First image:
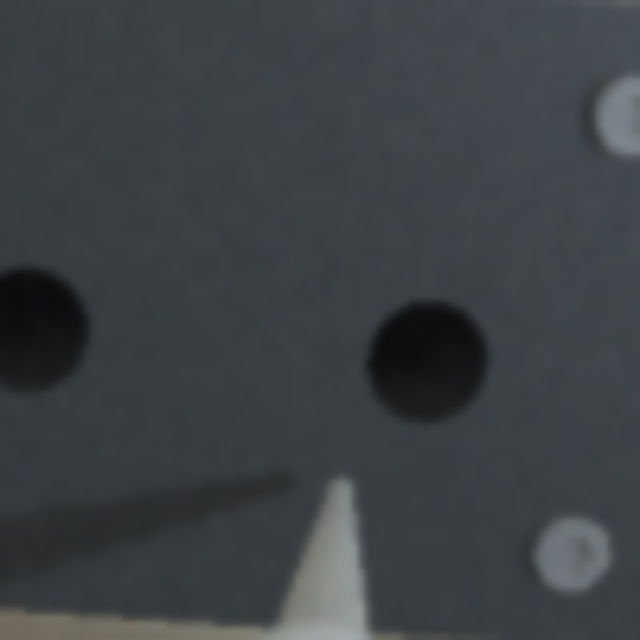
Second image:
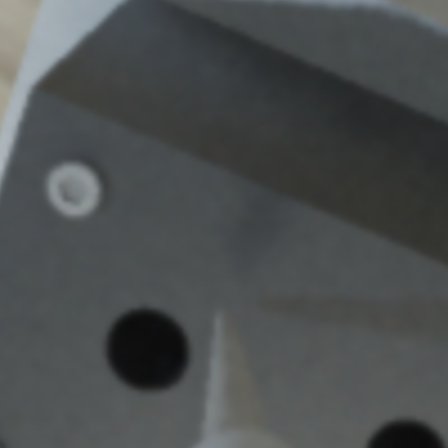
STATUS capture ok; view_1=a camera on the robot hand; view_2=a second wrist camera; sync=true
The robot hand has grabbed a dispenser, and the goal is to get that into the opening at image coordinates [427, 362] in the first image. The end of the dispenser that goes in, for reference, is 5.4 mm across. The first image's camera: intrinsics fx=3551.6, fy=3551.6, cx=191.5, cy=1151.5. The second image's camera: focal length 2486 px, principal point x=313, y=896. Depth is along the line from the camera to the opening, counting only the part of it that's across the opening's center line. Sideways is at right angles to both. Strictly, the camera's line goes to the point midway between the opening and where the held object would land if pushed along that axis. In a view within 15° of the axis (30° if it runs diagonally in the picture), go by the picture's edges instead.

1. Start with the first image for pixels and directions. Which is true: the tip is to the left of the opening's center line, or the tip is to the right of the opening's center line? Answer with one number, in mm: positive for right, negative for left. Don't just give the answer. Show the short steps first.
Tip at x=340, y=488, opening at x=427, y=362
Gap along the axis ≈ 4.1 mm
Pushed straight in, it lands at x=329, y=471
Its miss has a component of 95.7 px left
Scale that way ≈ 18.47 px/mm
Offset = 95.7 / 18.47 = 5.2 mm
So: -5.2
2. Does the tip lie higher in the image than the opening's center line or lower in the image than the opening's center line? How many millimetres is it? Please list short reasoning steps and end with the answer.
Tip at x=340, y=488, opening at x=427, y=362
Gap along the axis ≈ 4.1 mm
Pushed straight in, it lands at x=329, y=471
Its miss has a component of 107.3 px toward the bottom of the picture
Scale that way ≈ 18.69 px/mm
Offset = 107.3 / 18.69 = 5.7 mm
So: 5.7 mm lower
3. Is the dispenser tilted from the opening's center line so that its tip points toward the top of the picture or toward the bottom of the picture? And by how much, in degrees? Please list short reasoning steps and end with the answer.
Tip at x=340, y=488
20 mm back along its center line: x=326, y=599
If it were straight, that would be at x=402, y=580
The difference has a component of 18.4 px toward the bottom of the picture
At about 20.61 px/mm, that's 18.4 / 20.61 = 0.9 mm
Its back end leans asin(0.9 / 20) = 3° that way, so its tip points toward the top of the picture
So: 3° up
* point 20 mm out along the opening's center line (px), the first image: x=497, y=440
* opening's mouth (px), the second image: x=147, y=350
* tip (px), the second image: x=223, y=316
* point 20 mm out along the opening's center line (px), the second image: x=95, y=436
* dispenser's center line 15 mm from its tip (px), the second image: x=230, y=380
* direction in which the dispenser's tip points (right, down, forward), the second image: [-0.06, -0.49, 0.87]
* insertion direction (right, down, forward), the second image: [0.12, -0.49, 0.86]
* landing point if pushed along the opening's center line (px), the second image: x=232, y=300
